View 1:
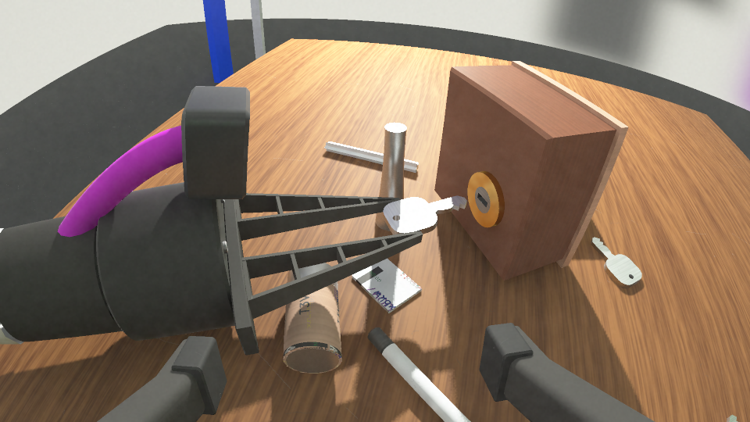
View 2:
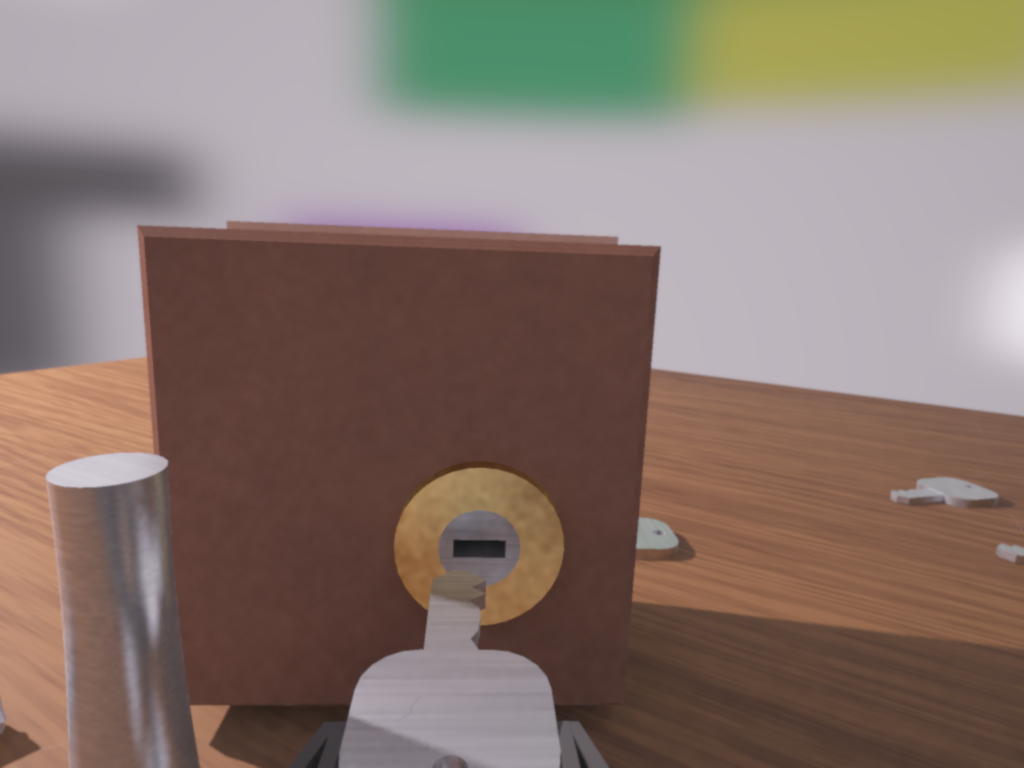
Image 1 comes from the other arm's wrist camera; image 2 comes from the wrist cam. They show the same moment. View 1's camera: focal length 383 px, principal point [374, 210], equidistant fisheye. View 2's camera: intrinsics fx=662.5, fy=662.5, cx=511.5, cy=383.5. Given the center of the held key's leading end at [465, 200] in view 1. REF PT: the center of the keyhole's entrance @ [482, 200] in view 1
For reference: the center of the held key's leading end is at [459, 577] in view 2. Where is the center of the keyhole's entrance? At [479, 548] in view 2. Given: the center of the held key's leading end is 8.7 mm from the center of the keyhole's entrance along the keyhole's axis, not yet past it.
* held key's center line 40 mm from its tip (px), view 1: [397, 220]
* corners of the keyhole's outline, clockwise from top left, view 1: [478, 192], [487, 202], [486, 207], [477, 197]
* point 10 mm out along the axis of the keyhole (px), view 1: [467, 203]
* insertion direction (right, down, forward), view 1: [0.94, -0.20, 0.28]
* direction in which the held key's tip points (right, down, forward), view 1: [0.94, -0.26, 0.23]
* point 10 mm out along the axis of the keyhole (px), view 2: [479, 575]
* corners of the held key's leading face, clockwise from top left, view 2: [451, 570], [467, 570], [467, 584], [451, 584]
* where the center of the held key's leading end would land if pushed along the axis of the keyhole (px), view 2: [460, 553]
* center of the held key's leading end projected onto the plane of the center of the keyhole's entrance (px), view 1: [478, 197]

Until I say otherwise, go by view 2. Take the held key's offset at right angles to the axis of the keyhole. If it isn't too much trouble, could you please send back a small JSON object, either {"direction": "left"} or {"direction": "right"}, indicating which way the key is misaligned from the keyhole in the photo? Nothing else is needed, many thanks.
{"direction": "left"}

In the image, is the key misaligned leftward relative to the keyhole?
Yes

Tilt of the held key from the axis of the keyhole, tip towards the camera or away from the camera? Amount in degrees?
towards, 4°

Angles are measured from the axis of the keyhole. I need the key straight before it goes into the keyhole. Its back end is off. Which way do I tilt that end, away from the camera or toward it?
Toward the camera.

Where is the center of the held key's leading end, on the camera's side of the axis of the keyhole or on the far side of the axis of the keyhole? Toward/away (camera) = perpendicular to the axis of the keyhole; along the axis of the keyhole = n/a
far side

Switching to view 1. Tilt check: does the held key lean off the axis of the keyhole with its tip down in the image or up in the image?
up

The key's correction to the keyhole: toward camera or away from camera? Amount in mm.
Toward camera, 3.1 mm.

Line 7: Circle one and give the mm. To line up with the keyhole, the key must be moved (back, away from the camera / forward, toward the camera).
Forward, toward the camera, 3.1 mm

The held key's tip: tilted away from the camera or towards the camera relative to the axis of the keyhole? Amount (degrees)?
towards, 3°

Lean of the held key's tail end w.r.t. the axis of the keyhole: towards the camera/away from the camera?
away
